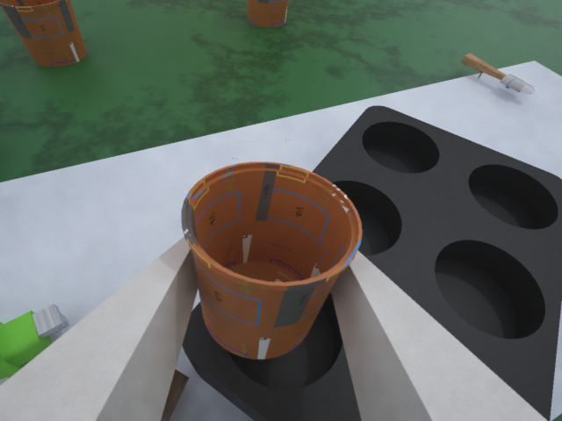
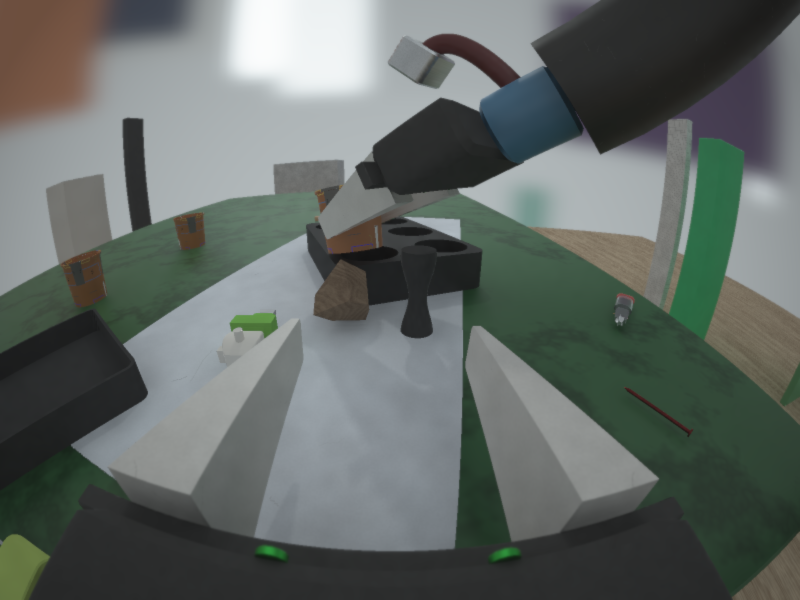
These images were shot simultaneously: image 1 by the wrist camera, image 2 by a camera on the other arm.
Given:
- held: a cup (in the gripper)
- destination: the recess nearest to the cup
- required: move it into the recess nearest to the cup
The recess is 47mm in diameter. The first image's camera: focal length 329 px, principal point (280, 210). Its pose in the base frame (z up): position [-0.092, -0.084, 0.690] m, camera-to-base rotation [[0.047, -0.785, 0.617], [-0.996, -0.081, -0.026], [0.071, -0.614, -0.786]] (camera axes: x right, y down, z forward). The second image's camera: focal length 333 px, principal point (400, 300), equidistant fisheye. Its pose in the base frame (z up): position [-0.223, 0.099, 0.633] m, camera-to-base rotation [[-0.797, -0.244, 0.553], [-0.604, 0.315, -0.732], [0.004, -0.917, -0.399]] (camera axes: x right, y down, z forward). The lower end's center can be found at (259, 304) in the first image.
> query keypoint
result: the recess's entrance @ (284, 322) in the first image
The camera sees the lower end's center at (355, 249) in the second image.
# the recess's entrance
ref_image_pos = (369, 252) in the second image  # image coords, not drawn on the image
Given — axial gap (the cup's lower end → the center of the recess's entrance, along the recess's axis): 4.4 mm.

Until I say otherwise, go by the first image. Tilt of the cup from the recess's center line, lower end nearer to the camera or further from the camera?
nearer
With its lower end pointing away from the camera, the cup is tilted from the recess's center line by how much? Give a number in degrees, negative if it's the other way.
-11
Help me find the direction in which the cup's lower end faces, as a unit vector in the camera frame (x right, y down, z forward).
[-0.14, 0.75, 0.65]
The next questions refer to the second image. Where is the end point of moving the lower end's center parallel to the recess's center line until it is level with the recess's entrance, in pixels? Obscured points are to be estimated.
(355, 254)
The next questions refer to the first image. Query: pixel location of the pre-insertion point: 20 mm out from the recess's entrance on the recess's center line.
(288, 302)
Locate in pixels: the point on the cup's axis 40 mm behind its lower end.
(270, 232)
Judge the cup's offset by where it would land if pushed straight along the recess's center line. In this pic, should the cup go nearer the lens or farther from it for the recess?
Nearer
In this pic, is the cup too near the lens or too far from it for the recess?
Too far
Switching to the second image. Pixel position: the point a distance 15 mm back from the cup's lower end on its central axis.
(353, 230)
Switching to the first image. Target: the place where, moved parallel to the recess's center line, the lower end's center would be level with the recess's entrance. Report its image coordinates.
(258, 308)
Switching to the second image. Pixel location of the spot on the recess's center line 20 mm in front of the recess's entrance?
(368, 228)
